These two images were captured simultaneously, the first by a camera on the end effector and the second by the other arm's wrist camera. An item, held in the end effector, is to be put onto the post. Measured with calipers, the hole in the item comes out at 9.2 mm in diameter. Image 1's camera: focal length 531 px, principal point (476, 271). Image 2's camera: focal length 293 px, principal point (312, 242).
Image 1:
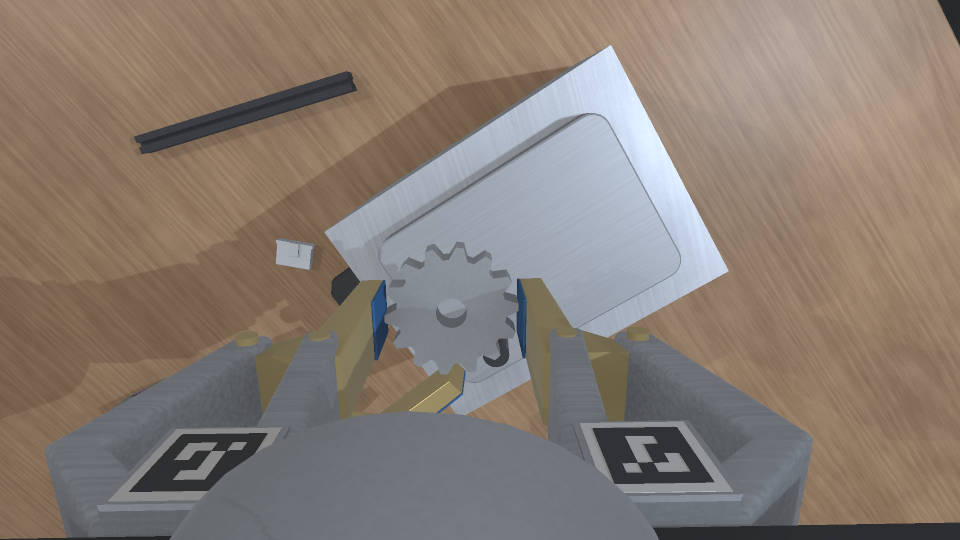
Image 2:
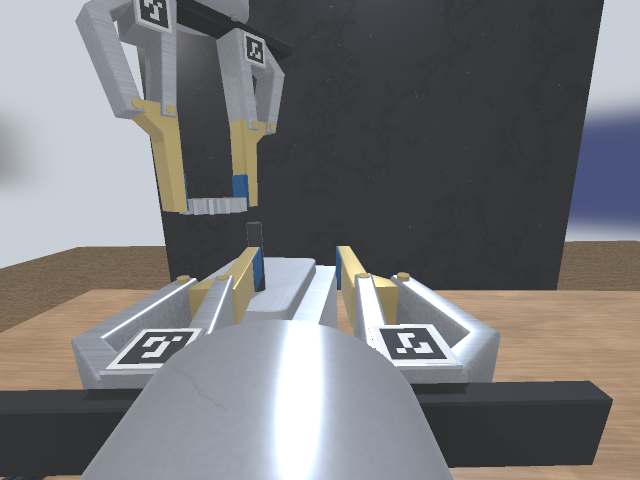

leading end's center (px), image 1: (452, 304)
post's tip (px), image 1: (496, 355)
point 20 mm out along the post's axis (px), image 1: (496, 384)
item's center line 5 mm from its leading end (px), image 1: (451, 309)
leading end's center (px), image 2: (214, 211)
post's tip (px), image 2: (253, 222)
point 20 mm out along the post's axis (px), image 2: (251, 189)
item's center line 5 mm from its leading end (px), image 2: (213, 203)
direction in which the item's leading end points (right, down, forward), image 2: [0.02, 0.98, 0.18]
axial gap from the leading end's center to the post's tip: 7.1 mm
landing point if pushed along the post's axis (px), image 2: (215, 223)
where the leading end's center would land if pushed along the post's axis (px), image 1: (453, 296)
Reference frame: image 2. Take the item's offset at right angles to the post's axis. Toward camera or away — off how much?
10.0 mm away from the camera.
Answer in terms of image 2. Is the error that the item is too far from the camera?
Yes
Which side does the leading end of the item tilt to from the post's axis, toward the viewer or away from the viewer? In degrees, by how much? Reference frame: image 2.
toward, 2°
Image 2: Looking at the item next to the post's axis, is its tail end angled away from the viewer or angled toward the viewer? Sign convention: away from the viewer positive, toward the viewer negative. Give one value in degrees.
2
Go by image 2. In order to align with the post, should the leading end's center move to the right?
yes
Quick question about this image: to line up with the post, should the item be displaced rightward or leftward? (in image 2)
It should be displaced rightward.
